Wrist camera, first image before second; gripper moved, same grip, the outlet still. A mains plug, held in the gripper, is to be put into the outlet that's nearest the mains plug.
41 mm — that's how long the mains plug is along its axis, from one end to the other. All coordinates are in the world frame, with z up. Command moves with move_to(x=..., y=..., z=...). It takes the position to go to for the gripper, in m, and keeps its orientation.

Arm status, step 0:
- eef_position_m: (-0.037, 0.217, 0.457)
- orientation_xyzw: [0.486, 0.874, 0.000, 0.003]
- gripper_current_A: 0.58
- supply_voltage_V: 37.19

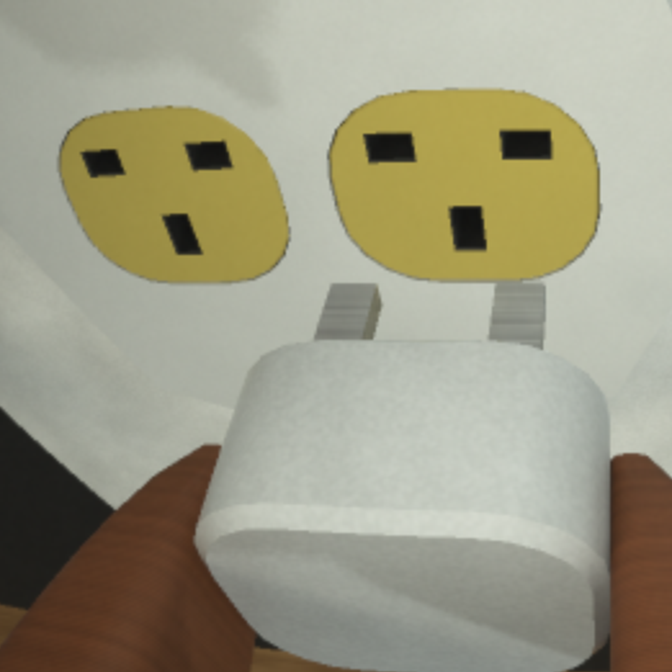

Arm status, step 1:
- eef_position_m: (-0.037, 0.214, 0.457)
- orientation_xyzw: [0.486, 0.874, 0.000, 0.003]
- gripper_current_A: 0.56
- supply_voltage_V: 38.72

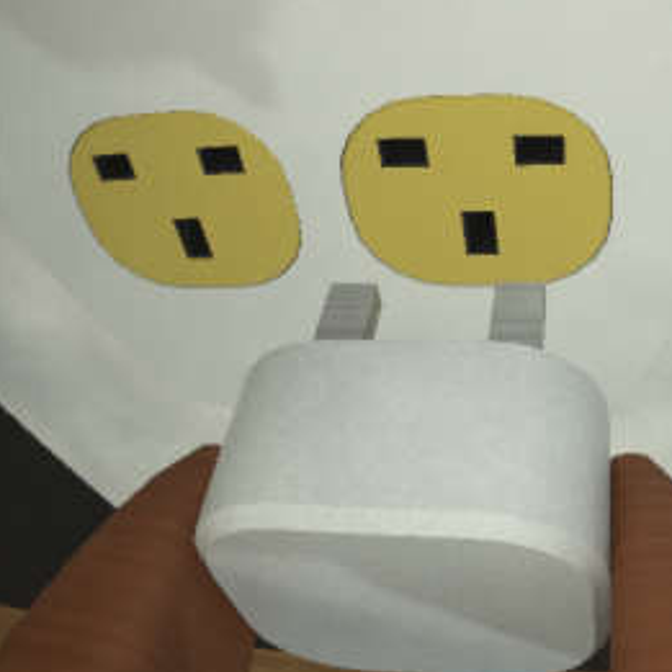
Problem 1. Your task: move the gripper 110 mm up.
move_to(x=-0.037, y=0.214, z=0.567)
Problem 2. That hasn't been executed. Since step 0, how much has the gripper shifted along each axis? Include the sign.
(0.000, -0.003, 0.000)
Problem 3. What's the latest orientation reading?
[0.486, 0.874, 0.000, 0.003]
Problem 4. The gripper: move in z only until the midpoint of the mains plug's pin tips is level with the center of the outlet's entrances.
move_to(x=-0.037, y=0.214, z=0.425)
